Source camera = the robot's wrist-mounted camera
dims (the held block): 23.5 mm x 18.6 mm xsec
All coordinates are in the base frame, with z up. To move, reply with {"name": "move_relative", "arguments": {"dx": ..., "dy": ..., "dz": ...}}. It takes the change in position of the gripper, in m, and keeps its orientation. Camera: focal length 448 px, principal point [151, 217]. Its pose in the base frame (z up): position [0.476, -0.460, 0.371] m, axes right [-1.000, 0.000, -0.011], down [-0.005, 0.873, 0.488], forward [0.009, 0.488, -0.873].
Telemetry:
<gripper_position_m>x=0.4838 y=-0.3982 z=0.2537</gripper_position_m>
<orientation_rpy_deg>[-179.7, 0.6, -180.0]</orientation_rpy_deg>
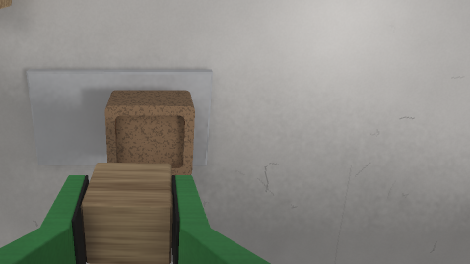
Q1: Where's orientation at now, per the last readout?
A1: [-179.7, 0.6, -180.0]

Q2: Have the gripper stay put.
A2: {"name": "move_relative", "arguments": {"dx": 0.0000, "dy": 0.0000, "dz": 0.0000}}
